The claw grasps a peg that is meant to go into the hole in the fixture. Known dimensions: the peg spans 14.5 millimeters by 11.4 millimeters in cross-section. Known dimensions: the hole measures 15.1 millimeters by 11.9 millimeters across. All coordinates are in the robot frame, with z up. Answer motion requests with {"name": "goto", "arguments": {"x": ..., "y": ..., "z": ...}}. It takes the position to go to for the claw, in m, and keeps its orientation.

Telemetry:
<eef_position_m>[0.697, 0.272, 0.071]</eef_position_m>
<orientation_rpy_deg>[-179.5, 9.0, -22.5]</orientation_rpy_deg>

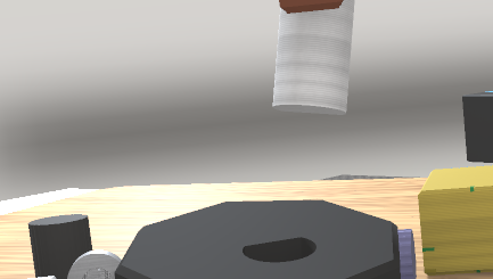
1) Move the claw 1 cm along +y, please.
{"name": "goto", "arguments": {"x": 0.697, "y": 0.282, "z": 0.071}}
